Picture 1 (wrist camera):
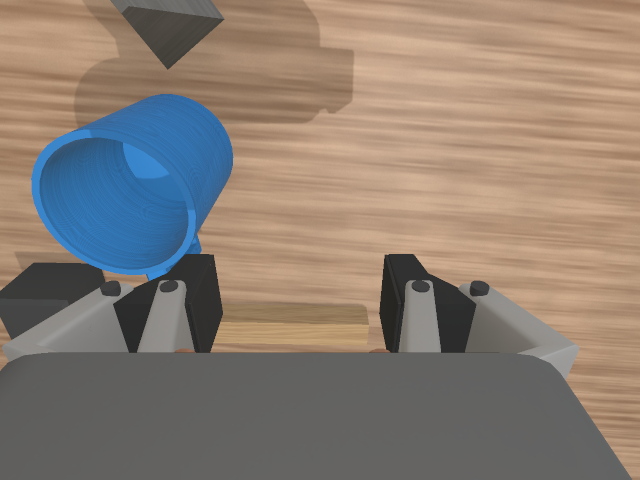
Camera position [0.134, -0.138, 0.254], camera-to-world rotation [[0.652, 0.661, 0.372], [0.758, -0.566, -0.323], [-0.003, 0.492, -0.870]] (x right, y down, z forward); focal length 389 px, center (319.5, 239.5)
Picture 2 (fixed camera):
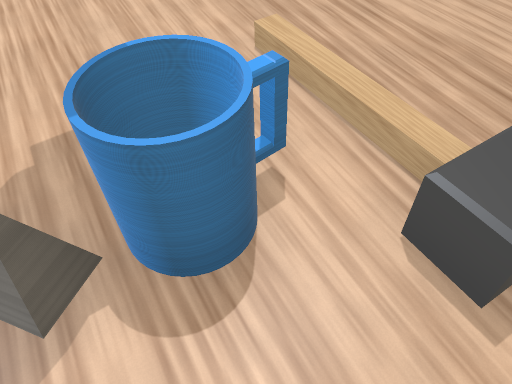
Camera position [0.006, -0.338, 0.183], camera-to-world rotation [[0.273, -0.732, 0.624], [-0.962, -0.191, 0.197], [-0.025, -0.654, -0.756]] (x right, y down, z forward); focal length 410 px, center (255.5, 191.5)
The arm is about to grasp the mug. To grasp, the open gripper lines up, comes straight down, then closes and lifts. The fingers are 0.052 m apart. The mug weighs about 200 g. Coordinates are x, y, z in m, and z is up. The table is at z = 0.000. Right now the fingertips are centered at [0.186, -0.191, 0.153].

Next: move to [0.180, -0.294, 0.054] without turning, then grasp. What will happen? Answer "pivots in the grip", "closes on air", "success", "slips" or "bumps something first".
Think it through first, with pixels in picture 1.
Open fingertips: [136, 272] and [220, 272]
Their height above the table: 0.054 m
Way in: clear.
The fingers overlap it by 0.023 m from their tips.
Width at the pads: 0.013 m
Once gripped, the pads press on it head-on.
Weight: about 200 g
Center of mass: [159, 182], 0.052 m horizontally from the middle of where it's gripped
The pads can hold that.
Answer: success
